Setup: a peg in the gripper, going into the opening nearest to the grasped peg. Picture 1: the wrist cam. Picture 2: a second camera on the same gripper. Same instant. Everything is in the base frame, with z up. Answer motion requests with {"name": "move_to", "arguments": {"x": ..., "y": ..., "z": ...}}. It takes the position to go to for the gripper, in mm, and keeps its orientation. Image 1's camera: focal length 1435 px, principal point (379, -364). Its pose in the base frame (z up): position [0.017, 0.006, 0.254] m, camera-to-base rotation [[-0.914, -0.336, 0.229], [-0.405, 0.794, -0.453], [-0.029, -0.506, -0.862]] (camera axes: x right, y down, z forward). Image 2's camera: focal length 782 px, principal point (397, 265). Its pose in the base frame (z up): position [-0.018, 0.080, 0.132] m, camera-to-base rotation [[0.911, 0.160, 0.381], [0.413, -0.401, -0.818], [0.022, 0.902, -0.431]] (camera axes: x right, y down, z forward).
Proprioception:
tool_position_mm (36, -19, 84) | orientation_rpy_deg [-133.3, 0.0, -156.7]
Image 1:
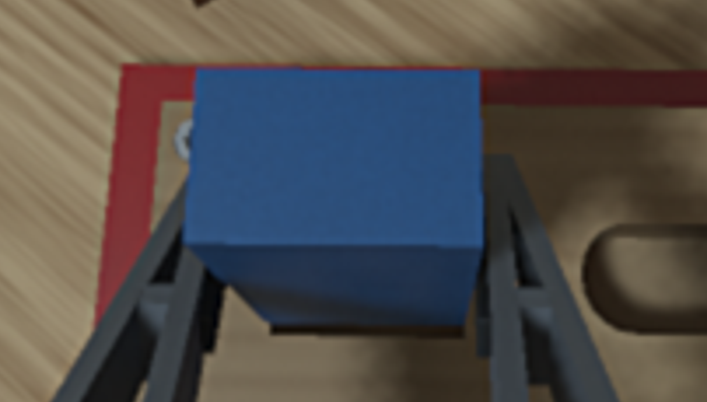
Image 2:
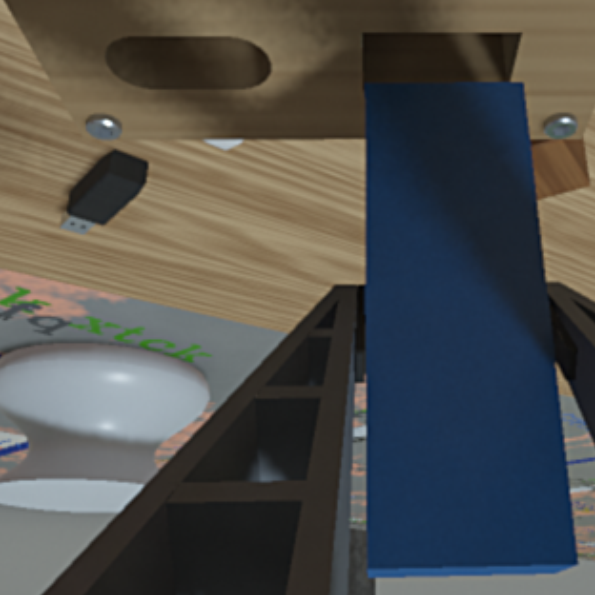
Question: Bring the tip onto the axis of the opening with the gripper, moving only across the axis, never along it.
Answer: {"name": "move_to", "arguments": {"x": 36, "y": -19, "z": 84}}
